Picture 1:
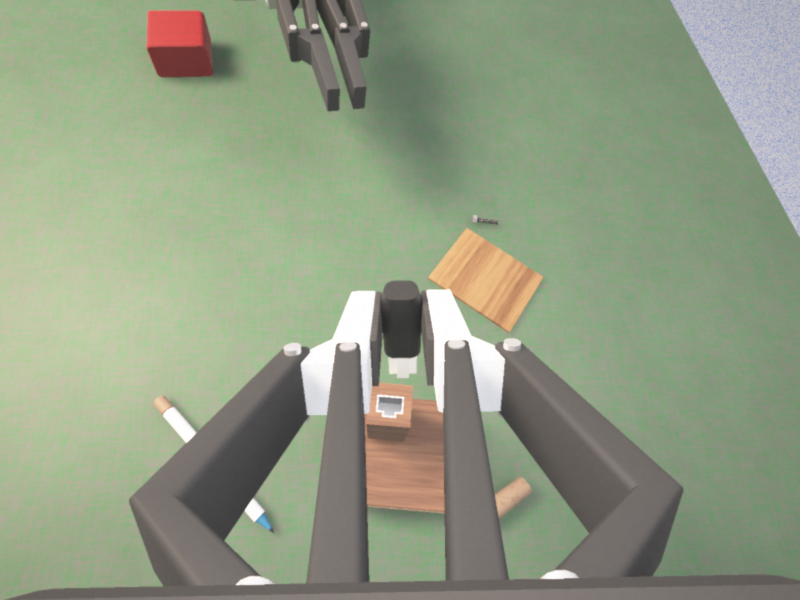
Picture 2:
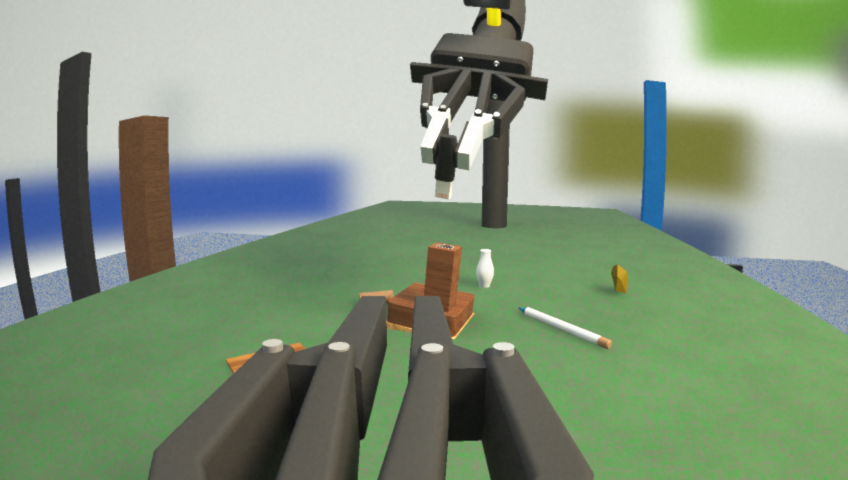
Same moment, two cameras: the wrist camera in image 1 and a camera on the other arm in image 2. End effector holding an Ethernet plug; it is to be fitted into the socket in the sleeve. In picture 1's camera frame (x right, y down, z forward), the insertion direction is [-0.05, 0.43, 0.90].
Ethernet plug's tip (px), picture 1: (402, 367)
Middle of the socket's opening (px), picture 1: (390, 404)
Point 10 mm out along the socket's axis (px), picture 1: (390, 400)
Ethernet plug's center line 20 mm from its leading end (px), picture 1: (402, 339)
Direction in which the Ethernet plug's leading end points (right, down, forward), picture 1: [0.02, 0.66, 0.75]
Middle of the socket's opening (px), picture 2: (445, 246)
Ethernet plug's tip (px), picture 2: (442, 197)
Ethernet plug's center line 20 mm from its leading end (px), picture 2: (445, 172)
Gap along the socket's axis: 41 mm
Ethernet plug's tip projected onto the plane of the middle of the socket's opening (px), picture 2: (438, 247)
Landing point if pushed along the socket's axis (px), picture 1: (398, 390)
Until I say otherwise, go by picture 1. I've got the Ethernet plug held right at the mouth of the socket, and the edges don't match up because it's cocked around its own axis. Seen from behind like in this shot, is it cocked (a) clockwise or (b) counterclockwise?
b
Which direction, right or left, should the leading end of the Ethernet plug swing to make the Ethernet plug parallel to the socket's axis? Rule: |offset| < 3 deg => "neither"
Left
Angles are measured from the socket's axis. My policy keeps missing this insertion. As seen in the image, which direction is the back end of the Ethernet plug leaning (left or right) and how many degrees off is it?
Left, 3.9 degrees
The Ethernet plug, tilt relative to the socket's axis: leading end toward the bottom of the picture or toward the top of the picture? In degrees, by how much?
16.0 deg down
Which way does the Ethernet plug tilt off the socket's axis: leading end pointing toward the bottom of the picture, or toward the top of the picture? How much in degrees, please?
16.0 deg down
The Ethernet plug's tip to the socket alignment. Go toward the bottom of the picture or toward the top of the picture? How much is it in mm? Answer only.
7 mm down
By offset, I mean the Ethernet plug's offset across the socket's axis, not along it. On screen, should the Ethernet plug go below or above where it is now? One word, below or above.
below
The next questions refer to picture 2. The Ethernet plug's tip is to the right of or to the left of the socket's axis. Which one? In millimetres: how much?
6 mm left
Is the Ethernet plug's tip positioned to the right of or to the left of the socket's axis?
Left
